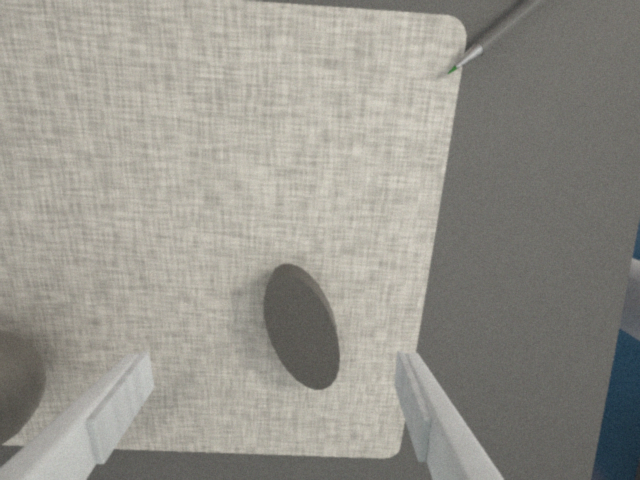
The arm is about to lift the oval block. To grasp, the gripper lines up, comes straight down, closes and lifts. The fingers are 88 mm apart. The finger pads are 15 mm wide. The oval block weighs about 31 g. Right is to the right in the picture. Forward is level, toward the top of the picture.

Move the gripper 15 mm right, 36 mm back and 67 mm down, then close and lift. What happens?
It's held firmly, and lifts cleanly.

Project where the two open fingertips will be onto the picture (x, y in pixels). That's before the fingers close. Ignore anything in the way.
[240, 345] and [391, 345]

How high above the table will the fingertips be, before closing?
9 mm

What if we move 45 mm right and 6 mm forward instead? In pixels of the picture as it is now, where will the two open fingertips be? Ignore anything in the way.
[276, 352] and [521, 352]

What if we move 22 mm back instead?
[160, 418] and [391, 417]

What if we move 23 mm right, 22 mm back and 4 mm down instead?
[224, 409] and [447, 408]
